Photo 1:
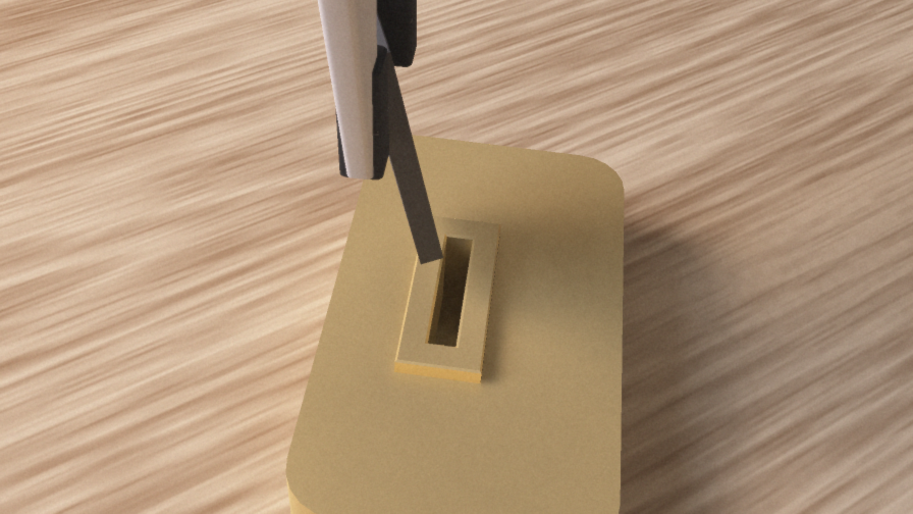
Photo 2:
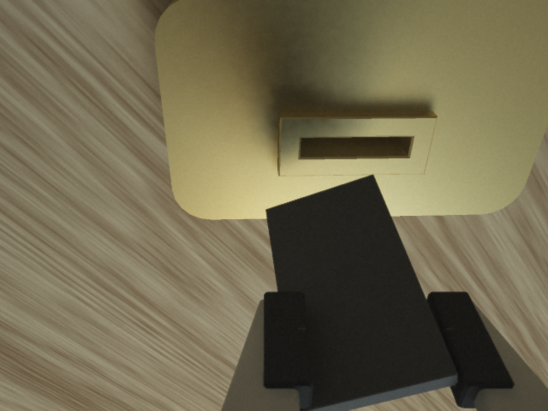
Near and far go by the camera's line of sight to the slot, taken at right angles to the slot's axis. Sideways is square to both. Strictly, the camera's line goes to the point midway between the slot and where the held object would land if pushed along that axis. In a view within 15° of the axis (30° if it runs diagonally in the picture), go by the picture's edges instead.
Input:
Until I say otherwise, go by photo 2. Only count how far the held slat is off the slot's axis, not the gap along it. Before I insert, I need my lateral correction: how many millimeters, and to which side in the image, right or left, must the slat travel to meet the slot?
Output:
13 mm, right
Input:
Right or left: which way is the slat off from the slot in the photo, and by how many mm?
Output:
Left, 13 mm
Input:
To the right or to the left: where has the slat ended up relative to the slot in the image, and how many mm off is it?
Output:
To the left, 13 mm
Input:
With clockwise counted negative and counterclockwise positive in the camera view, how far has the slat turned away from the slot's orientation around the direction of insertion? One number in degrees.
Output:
+21°
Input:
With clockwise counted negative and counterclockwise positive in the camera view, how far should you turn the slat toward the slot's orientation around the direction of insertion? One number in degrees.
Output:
-21°
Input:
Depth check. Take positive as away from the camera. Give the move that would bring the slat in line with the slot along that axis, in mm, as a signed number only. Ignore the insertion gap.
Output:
-4
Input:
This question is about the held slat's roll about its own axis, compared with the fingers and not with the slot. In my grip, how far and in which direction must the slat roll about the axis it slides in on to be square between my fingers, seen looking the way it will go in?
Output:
19° clockwise
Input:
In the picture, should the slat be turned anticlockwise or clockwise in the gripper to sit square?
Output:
clockwise
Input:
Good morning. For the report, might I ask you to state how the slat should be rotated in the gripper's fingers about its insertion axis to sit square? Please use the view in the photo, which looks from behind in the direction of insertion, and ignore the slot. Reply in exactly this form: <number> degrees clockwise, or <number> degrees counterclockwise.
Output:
19 degrees clockwise
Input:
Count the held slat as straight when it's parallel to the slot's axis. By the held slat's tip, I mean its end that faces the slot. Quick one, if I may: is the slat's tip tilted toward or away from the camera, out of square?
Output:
Toward
